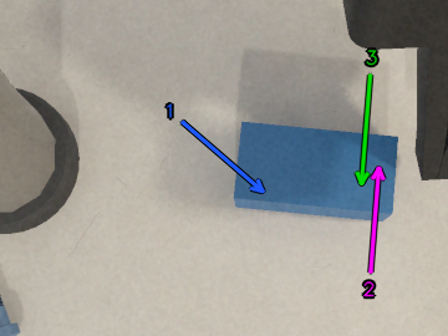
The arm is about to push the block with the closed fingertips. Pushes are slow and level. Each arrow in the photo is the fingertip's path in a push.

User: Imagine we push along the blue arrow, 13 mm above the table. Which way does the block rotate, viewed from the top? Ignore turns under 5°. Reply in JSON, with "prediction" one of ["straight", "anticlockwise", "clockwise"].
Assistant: {"prediction": "anticlockwise"}
